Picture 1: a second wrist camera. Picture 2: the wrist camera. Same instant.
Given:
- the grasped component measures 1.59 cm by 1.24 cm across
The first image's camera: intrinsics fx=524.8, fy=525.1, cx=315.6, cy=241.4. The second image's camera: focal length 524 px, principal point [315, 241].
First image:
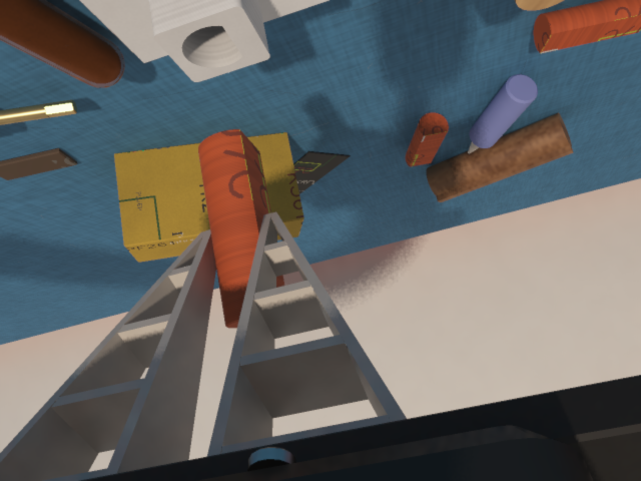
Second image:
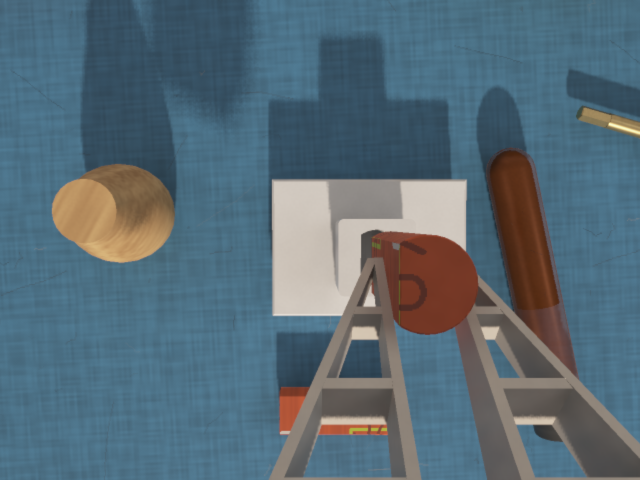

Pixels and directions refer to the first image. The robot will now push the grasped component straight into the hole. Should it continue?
Yes. It's lined up and straight, so push it straight in.
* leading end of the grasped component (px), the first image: [232, 145]
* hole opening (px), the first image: [215, 47]
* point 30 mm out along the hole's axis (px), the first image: [234, 158]
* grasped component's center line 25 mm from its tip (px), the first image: [249, 247]
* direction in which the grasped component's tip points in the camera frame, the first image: [-0.20, -0.95, 0.25]
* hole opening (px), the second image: [377, 257]
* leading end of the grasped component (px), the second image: [390, 264]
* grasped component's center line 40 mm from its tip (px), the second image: [426, 283]
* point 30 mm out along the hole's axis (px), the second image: [392, 265]
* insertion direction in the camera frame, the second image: [0.00, -0.03, 1.00]
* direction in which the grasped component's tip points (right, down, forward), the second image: [0.00, -0.03, 1.00]
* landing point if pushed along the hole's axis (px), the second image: [377, 257]
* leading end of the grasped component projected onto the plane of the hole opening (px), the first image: [215, 47]
